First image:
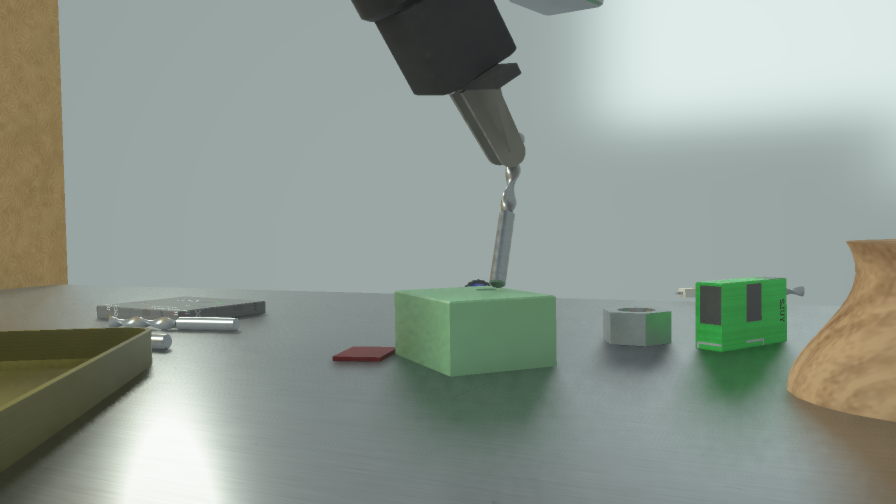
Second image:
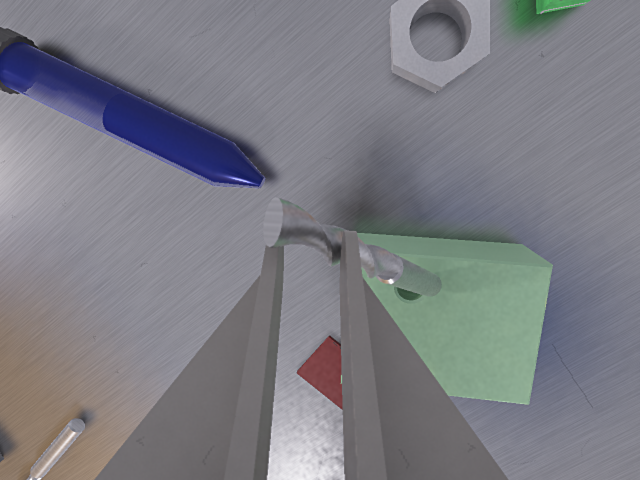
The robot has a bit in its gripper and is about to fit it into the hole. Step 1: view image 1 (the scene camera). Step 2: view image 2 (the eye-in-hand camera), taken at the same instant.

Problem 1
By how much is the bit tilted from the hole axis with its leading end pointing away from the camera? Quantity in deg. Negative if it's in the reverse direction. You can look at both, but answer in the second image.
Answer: 29

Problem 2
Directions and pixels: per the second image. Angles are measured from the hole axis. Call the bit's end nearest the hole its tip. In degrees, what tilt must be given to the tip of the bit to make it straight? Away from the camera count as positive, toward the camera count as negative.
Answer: -29°

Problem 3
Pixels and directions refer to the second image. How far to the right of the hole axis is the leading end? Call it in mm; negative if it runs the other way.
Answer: 6.5

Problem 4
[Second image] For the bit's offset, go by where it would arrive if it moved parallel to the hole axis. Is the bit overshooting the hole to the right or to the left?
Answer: right

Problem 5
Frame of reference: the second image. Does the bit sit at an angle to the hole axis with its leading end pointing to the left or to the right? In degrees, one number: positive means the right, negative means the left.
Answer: 14

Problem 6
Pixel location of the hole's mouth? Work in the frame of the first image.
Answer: x=487, y=289

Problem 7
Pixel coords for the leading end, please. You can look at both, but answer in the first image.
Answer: x=497, y=284

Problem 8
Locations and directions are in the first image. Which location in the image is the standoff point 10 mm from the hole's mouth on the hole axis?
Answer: x=486, y=269

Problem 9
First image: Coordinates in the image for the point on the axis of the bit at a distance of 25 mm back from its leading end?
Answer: x=503, y=240

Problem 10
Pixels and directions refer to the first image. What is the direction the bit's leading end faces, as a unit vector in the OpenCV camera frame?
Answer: [-0.15, 0.87, -0.47]

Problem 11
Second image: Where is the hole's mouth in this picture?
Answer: x=411, y=287

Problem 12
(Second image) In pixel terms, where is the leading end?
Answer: x=430, y=284

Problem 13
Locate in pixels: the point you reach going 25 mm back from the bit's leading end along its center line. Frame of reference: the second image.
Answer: x=407, y=275

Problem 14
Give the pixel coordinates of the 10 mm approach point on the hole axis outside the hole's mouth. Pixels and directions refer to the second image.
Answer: x=413, y=297

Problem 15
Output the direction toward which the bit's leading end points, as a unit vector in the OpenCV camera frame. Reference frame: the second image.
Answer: [0.49, 0.20, 0.85]

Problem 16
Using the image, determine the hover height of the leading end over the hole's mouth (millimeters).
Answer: 2.6

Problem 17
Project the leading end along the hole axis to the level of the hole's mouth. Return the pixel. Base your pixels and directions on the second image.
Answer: x=429, y=282

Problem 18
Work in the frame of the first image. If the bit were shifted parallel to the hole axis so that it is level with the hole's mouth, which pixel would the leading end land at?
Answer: x=497, y=290

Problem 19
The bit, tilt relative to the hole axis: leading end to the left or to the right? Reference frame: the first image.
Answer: Left

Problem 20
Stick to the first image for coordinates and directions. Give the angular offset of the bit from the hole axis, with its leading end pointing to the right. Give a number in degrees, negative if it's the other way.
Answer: -8

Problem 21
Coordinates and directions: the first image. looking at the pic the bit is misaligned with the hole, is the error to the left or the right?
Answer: to the right
